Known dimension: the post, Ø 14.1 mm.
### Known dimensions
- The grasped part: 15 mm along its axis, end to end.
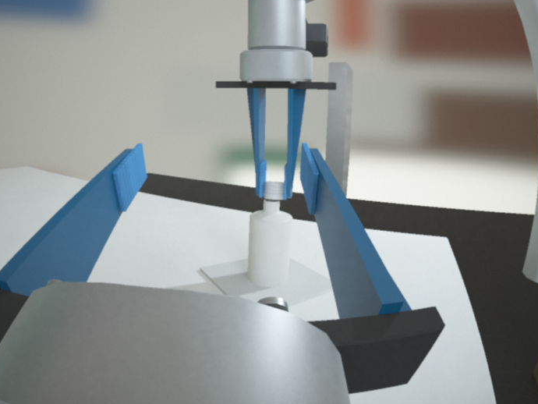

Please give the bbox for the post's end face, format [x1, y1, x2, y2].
[263, 198, 279, 201]
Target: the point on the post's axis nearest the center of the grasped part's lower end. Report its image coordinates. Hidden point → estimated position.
[271, 197]
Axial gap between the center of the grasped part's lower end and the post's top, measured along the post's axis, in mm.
2.2 mm
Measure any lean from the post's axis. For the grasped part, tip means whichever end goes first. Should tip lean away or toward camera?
away
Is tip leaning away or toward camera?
toward
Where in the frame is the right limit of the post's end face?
[279, 200]
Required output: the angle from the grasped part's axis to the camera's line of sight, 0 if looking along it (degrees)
83
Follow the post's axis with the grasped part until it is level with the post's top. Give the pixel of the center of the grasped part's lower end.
[274, 200]
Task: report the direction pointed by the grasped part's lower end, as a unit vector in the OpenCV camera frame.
[-0.06, 1.00, -0.01]
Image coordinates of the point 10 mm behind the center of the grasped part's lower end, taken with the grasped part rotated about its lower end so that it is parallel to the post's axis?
[275, 187]
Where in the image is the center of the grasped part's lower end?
[274, 198]
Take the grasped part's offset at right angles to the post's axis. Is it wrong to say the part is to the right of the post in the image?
No
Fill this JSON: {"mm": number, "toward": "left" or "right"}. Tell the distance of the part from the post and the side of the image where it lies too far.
{"mm": 2.3, "toward": "right"}
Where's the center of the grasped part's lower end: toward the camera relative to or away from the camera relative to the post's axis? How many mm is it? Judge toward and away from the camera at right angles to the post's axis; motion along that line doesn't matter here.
Unclear from this view: probably between 7.0 mm toward and 10.0 mm away. A closer look or another angle would help.
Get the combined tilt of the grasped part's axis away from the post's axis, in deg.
6
